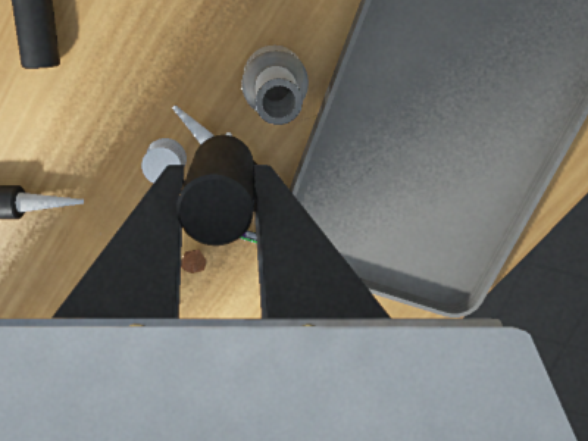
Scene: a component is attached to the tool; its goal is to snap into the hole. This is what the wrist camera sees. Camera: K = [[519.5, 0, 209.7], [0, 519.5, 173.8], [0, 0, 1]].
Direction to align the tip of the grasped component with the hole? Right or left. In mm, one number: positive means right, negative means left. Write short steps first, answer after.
Tip at (228, 134), hole at (278, 102)
Gap along the axis ≈ 3.3 mm
Pushed straight in, it lands at (229, 132)
Its miss has a component of 48.8 px left
Scale that way ≈ 2.51 px/mm
Offset = 48.8 / 2.51 = 19.4 mm
So: +19.4
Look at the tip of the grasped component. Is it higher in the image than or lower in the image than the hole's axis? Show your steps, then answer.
Tip at (228, 134), hole at (278, 102)
Gap along the axis ≈ 3.3 mm
Pushed straight in, it lands at (229, 132)
Its miss has a component of 31.7 px down in the image
Scale that way ≈ 2.46 px/mm
Offset = 31.7 / 2.46 = 12.9 mm
So: lower
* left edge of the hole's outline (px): (262, 101)
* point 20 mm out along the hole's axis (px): (281, 112)
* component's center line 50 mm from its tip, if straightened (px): (220, 175)
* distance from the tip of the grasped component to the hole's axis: 23.3 mm
